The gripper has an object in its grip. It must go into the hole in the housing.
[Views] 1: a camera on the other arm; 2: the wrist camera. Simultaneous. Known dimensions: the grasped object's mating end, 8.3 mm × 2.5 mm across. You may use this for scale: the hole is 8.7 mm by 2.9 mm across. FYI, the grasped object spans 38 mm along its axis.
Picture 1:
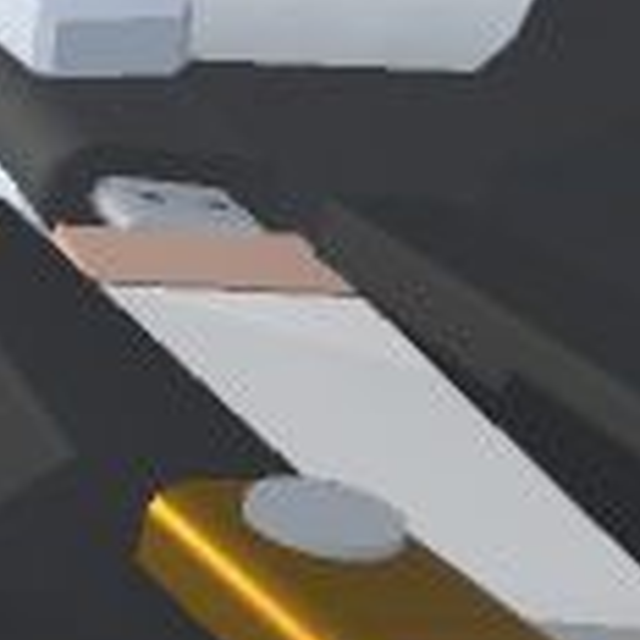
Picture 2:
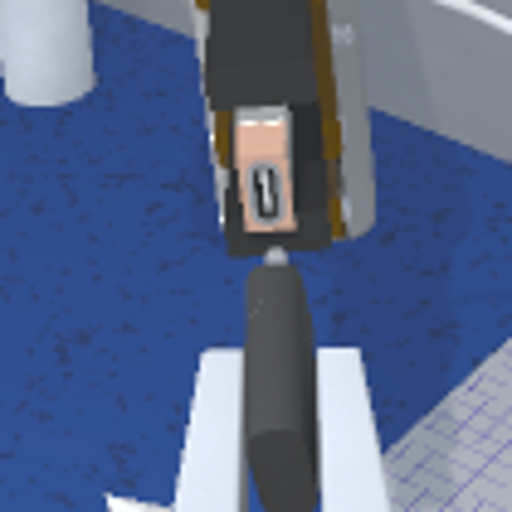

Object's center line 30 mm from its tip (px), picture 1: (58,92)
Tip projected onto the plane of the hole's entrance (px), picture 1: (261,313)
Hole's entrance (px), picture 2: (265,193)
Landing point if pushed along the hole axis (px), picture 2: (279,223)
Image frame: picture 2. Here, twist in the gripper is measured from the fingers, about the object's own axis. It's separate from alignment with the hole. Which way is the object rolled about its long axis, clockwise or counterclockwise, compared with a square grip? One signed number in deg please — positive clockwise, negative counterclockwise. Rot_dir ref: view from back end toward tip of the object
-9
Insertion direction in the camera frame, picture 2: [-0.02, -0.62, 0.79]
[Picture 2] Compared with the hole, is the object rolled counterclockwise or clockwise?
Counterclockwise
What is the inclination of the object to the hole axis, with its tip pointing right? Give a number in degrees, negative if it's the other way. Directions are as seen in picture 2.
1
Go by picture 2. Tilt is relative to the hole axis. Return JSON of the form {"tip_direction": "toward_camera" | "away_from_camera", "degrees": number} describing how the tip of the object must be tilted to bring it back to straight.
{"tip_direction": "toward_camera", "degrees": 2}
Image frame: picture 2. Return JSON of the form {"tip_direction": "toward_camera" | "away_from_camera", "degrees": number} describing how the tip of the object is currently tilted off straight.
{"tip_direction": "away_from_camera", "degrees": 2}
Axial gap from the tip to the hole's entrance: 11.2 mm
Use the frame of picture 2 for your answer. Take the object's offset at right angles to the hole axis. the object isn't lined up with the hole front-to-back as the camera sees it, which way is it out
back, away from the camera
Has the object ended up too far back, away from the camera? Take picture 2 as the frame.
Yes
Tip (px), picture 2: (280,273)
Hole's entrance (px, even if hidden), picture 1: (165,286)
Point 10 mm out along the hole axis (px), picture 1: (115,223)
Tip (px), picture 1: (197,240)
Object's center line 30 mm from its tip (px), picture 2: (282,428)
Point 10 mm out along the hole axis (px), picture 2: (266,237)
